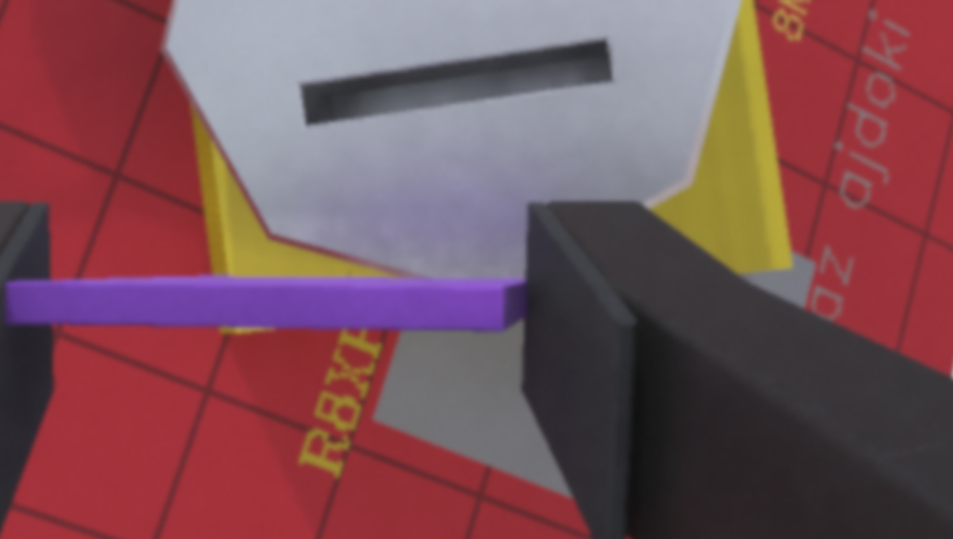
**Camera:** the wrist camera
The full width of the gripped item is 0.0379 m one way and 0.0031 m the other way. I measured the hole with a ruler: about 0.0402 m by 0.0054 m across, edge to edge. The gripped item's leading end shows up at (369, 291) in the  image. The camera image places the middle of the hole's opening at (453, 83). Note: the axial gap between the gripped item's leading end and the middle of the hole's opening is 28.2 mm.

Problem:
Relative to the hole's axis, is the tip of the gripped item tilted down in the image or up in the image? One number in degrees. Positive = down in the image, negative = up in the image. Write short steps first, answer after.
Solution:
Tip at (369, 291)
50 mm back along its center line: (276, 302)
If it were straight, that would be at (278, 333)
The difference has a component of 31.2 px up in the image
At about 12.41 px/mm, that's 31.2 / 12.41 = 2.5 mm
Its tail end leans asin(2.5 / 50) = 3° that way, so its tip points down in the image
Final answer: +3
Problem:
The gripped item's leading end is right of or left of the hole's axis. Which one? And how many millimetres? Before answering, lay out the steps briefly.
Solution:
Tip at (369, 291), hole at (453, 83)
Gap along the axis ≈ 28.2 mm
Pushed straight in, it lands at (401, 277)
Its miss has a component of 51.8 px left
Scale that way ≈ 7.7 px/mm
Offset = 51.8 / 7.7 = 6.7 mm
Final answer: Left, 6.7 mm
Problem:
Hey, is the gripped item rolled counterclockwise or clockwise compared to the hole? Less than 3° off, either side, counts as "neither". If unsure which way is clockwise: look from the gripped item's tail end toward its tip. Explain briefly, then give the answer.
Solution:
Across its tip, its midline runs from (369, 305) to (369, 277)
Matched to the hole, that would run from (371, 305) to (368, 277)
So it's rolled about 7° clockwise
Final answer: Clockwise
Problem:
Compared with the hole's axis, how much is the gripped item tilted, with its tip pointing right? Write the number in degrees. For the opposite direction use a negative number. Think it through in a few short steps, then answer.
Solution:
Tip at (369, 291)
50 mm back along its center line: (276, 302)
If it were straight, that would be at (278, 333)
The difference has a component of 2.8 px left
At about 12.11 px/mm, that's 2.8 / 12.11 = 0.2 mm
Its tail end leans asin(0.2 / 50) = 0° that way
Final answer: 0
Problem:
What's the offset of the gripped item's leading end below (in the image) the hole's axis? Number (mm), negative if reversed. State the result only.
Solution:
+25.1
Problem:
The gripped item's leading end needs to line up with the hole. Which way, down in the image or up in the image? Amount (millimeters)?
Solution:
Up, 25.1 mm
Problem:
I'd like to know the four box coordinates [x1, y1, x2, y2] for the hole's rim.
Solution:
[299, 39, 613, 125]
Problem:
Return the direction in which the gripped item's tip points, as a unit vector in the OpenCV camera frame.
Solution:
[0.22, 0.08, 0.97]
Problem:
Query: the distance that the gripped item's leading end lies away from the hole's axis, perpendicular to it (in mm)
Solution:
26.0 mm
